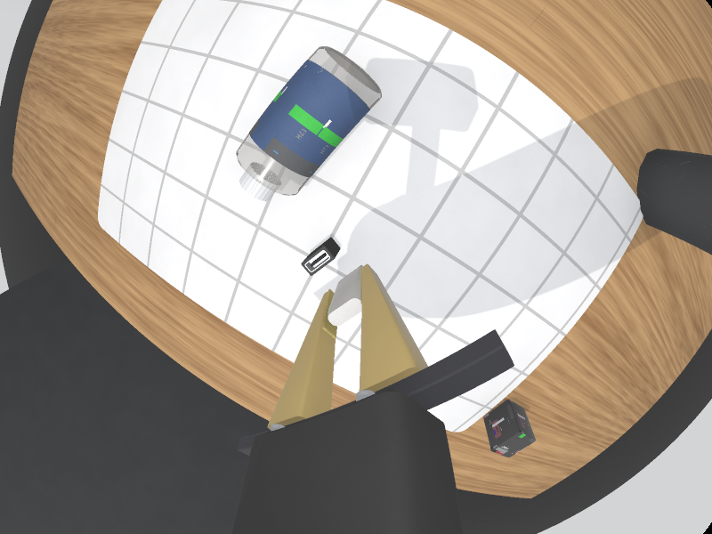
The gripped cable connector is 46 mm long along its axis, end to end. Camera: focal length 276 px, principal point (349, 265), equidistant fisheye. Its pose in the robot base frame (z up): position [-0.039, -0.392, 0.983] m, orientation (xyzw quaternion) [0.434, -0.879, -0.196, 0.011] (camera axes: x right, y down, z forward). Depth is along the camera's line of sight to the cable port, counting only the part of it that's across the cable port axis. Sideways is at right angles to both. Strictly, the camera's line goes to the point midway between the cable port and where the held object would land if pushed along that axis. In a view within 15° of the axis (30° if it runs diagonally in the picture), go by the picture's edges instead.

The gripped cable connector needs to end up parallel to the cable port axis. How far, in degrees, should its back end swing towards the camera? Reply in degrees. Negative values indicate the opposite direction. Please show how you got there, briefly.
Tip at (354, 275)
30 mm back along its center line: (349, 297)
If it were straight, that would be at (345, 299)
The difference has a component of 3.5 px closer to the camera
At about 1.84 px/mm, that's 3.5 / 1.84 = 1.9 mm
Its back end leans asin(1.9 / 30) = 4° that way, so its tip points farther from the camera
Answer: -4
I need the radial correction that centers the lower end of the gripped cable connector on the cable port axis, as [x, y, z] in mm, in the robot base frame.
[18.9, 14.0, 0.0]
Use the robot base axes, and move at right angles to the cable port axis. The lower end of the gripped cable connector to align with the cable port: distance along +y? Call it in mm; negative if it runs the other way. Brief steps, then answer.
Move right ≈ -22.9 mm, along [-0.92, -0.40, 0.00]
Move farther from the camera ≈ 5.3 mm, along [-0.40, 0.92, 0.00]
y: -22.9 × -0.4 + 5.3 × 0.92 = 14.0 mm
Answer: 14.0
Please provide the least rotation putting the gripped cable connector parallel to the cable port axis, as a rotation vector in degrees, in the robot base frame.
[-4, 0, 0]
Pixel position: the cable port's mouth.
(317, 261)
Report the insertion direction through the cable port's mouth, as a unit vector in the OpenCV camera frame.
[0.15, -0.35, 0.92]
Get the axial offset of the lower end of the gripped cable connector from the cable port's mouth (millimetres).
3.6
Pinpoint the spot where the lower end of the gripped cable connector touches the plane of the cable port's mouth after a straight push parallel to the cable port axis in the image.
(355, 272)
